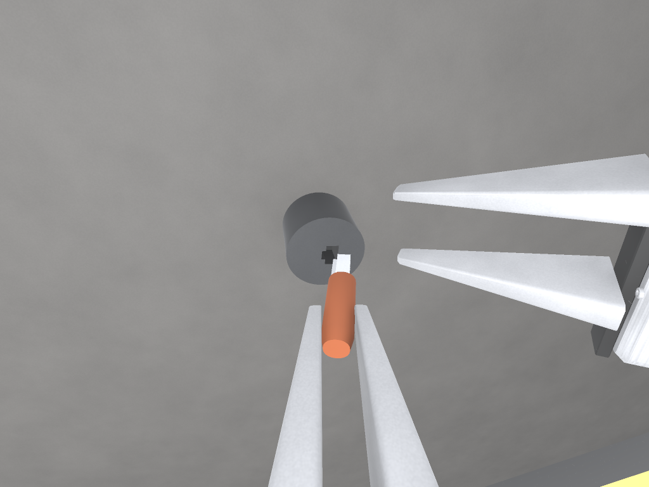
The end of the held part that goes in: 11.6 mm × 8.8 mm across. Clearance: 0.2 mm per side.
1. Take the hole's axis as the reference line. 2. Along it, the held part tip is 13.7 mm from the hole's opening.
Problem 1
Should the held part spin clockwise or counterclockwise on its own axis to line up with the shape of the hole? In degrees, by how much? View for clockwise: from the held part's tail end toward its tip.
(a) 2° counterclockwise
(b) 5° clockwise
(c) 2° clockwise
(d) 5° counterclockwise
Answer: b
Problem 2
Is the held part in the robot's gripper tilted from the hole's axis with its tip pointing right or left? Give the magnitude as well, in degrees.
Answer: Right, 15°
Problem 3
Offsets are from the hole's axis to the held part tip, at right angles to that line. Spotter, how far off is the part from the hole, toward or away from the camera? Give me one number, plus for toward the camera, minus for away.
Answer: +2.3 mm
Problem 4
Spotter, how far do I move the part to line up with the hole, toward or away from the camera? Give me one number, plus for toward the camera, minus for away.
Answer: -2.3 mm
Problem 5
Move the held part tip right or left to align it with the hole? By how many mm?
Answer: Left, 4.6 mm
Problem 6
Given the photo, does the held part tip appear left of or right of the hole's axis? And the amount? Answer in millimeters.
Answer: Right, 4.6 mm
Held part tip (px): (343, 263)
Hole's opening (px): (331, 255)
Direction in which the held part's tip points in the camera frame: [0.10, -0.55, 0.83]
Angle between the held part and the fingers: 7°
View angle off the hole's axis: 35°
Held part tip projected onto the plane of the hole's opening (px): (338, 249)
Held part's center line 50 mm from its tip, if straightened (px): (371, 336)
